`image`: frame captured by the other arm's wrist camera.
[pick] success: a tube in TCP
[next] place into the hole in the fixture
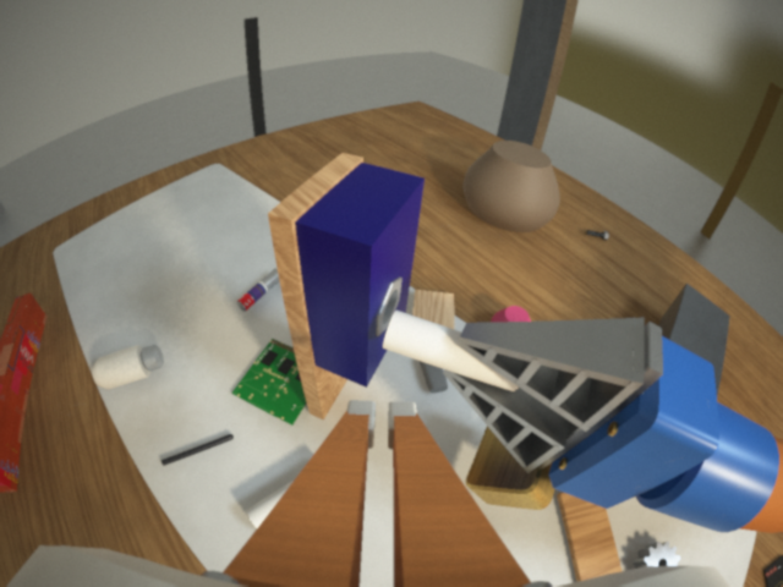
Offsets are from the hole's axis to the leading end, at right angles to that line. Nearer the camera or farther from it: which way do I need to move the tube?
Farther from it.
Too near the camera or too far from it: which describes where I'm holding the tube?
Too near the camera.
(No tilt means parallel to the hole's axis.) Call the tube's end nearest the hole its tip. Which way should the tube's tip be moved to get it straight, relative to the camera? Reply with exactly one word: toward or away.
away
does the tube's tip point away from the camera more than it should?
no
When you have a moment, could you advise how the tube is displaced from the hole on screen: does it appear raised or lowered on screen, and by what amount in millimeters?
Lowered, 8 mm
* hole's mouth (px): [390, 306]
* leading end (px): [389, 329]
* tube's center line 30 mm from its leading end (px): [465, 354]
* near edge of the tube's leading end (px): [387, 328]
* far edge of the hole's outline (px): [393, 308]
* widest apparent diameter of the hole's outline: 37 px
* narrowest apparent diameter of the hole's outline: 8 px
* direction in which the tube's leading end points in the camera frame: [-0.94, -0.32, 0.12]
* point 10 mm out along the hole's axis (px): [412, 314]
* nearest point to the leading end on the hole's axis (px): [404, 311]
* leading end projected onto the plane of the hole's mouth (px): [374, 323]
